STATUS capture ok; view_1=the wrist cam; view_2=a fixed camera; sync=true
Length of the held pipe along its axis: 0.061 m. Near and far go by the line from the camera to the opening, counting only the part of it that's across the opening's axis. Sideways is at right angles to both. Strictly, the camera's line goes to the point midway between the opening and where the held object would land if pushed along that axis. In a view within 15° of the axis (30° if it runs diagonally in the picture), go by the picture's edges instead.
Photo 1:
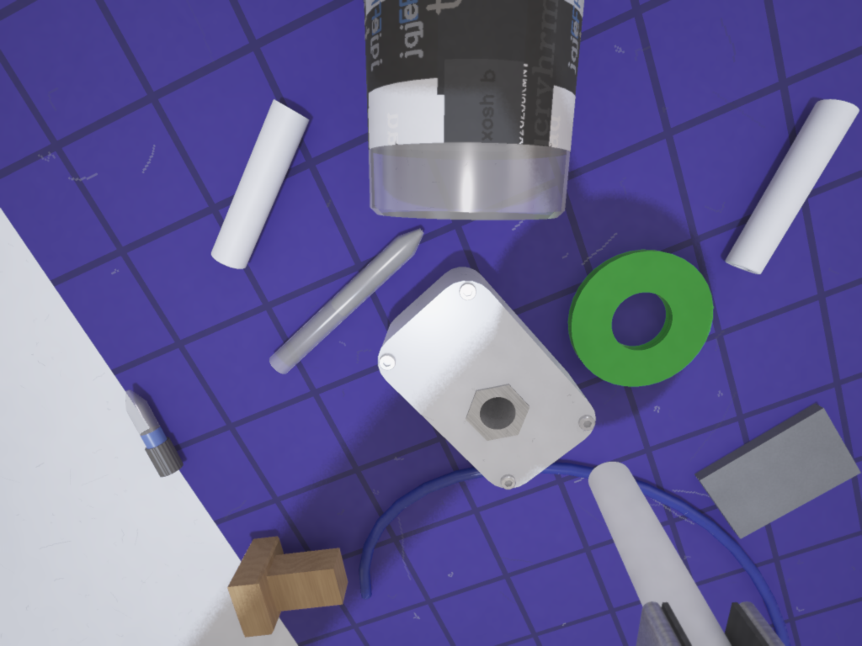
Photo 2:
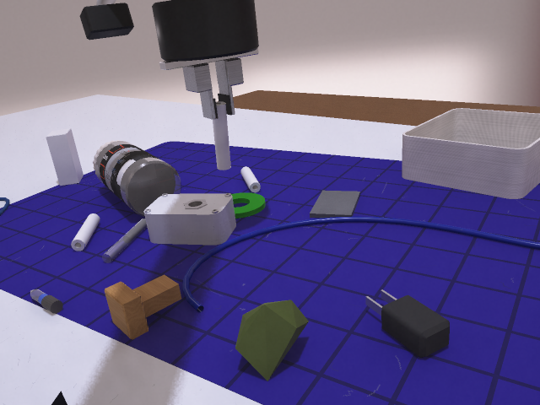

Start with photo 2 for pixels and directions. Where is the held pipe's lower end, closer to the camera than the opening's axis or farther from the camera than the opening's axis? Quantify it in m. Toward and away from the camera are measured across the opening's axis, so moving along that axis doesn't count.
0.006 m farther
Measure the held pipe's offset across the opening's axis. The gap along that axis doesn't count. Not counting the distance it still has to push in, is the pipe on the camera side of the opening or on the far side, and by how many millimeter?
On the far side, 6 mm.
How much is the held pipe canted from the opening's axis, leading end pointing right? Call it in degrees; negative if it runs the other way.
-2
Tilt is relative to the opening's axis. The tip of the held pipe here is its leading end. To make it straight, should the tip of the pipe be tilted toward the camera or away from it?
The tip should be tilted 5° toward the camera.
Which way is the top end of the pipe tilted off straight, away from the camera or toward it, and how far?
Toward the camera, 5 degrees
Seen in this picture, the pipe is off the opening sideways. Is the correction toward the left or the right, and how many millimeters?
Toward the left, 32 mm
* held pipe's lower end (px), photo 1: [609, 478]
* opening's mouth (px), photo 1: [497, 413]
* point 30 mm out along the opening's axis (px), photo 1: [509, 458]
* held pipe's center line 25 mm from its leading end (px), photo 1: [642, 543]
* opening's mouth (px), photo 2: [195, 203]
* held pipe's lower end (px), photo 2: [224, 167]
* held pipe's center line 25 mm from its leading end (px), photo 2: [221, 142]
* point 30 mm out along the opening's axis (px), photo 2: [190, 173]
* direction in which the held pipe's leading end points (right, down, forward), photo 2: [0.05, 0.89, 0.46]
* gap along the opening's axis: 0.029 m
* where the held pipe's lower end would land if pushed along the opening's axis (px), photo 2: [228, 196]
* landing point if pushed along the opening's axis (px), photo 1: [581, 431]
